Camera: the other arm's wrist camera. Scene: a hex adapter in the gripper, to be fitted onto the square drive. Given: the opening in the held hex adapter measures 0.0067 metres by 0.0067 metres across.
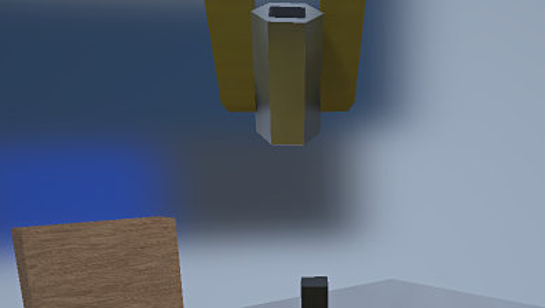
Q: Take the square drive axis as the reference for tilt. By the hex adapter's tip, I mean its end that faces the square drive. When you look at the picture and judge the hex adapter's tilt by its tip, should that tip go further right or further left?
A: The tip should go further right.

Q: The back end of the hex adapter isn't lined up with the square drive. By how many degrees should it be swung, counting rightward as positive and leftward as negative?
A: -2°

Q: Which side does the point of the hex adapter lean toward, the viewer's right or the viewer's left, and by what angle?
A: The viewer's left, 2°

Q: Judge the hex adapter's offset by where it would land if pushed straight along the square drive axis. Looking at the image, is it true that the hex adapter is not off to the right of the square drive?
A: Yes

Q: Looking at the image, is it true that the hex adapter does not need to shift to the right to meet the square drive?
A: No

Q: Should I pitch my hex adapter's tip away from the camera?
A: No.

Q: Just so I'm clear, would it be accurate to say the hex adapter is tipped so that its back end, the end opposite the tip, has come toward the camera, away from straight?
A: Yes

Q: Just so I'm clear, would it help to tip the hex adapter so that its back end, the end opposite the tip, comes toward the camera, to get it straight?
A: No
